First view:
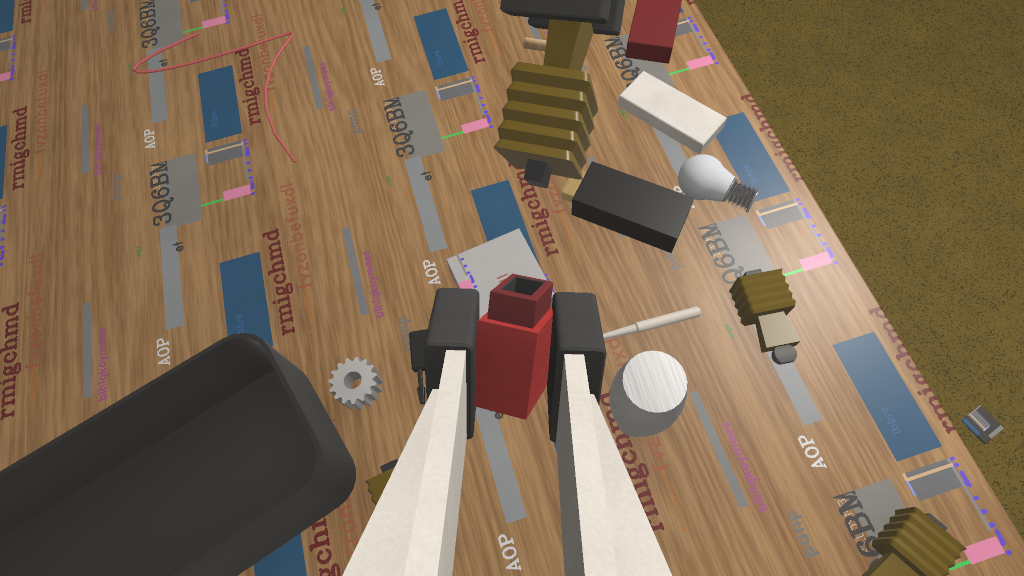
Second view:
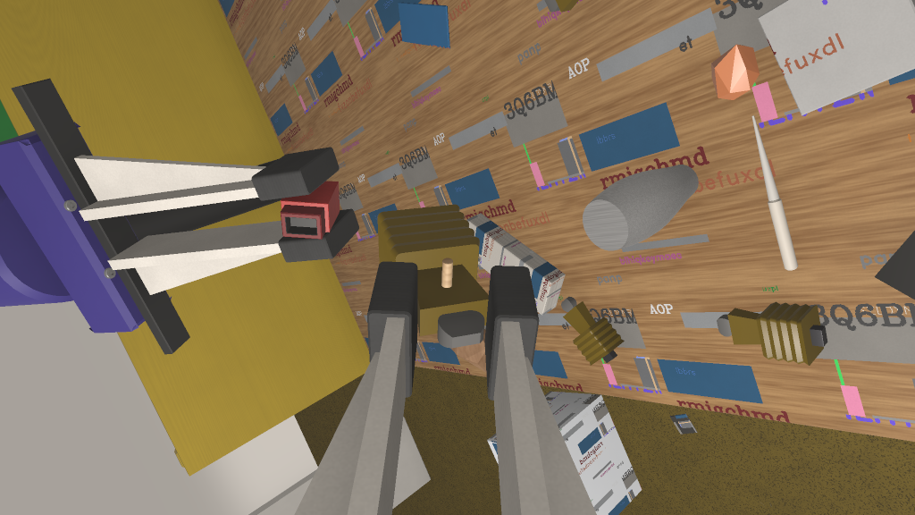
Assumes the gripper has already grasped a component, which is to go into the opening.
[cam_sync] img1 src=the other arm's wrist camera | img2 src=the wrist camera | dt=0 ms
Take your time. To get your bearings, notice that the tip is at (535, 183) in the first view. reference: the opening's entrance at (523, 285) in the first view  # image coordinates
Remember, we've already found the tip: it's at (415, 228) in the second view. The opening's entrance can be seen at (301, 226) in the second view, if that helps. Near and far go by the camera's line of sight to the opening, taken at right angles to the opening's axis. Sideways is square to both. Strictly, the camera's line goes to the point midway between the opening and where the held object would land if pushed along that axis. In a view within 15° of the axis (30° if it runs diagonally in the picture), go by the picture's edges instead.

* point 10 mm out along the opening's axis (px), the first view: (528, 241)
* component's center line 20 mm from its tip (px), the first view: (551, 113)
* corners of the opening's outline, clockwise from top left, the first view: (501, 289), (516, 276), (544, 281), (530, 295)
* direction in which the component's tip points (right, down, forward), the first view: [-0.22, 0.97, 0.03]
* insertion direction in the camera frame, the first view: [-0.11, 0.94, 0.31]
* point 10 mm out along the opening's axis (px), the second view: (294, 239)
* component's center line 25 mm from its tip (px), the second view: (434, 270)
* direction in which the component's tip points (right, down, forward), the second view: [-0.29, -0.54, 0.79]
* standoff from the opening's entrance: 16 mm
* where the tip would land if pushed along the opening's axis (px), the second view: (418, 207)
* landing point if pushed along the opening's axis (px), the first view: (529, 239)
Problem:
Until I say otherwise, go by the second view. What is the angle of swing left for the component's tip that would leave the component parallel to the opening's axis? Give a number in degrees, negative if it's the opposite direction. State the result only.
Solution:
-17
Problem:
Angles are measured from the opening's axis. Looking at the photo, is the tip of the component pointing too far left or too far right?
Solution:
It's pointing too far left.
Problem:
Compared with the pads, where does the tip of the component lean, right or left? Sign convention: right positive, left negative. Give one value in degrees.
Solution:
-17
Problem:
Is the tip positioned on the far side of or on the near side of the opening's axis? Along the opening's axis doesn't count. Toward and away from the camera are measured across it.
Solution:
near side
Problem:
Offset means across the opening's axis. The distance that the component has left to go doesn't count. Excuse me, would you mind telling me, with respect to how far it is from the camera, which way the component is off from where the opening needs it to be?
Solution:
Too near the camera
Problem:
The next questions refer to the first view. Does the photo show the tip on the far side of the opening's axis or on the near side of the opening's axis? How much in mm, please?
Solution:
44 mm to the far side
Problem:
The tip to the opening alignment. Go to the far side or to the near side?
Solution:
near side
